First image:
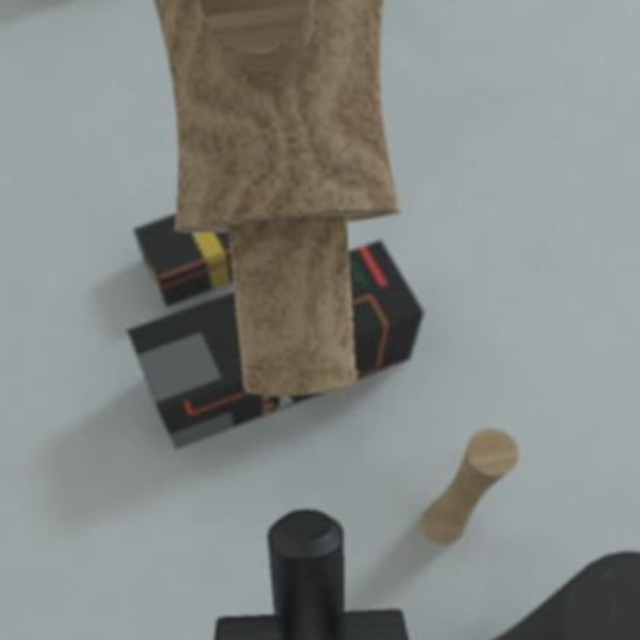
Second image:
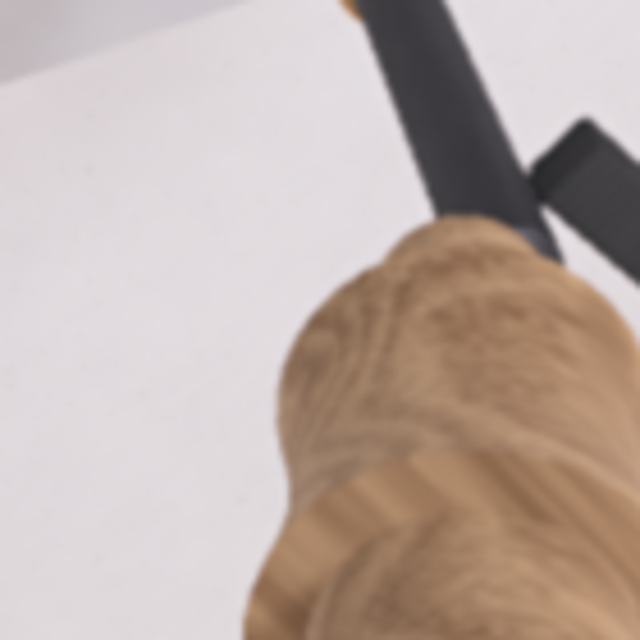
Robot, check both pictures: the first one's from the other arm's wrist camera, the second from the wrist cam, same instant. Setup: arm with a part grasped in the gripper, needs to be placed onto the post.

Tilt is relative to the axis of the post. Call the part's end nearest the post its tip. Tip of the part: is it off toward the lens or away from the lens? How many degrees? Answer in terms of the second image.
Away from the lens, 12°
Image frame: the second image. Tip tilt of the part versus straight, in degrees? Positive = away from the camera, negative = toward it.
+12°
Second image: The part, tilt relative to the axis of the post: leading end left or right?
Right
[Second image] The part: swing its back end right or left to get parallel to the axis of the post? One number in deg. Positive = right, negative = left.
7
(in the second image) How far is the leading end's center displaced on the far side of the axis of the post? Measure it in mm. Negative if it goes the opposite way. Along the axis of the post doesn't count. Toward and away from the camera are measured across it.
-10.8
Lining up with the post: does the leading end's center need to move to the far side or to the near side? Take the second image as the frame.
Far side
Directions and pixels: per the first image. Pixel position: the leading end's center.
(299, 385)
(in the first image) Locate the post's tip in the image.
(305, 524)
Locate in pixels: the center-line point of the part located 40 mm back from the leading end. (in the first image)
(272, 31)
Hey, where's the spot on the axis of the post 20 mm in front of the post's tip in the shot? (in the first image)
(298, 376)
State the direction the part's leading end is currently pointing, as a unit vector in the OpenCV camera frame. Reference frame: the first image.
[0.08, 0.95, 0.29]
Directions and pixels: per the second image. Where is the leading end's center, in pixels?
(461, 297)
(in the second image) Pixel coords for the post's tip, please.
(517, 283)
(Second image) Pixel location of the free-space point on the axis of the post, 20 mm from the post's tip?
(573, 418)
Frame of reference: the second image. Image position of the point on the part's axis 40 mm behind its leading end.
(471, 576)
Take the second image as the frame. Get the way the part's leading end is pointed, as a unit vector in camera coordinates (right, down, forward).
[-0.01, -0.50, 0.86]
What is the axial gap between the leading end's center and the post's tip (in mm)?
13.6 mm
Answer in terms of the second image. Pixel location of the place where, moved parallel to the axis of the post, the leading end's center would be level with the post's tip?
(428, 209)
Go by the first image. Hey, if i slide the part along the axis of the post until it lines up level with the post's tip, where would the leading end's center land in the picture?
(304, 474)
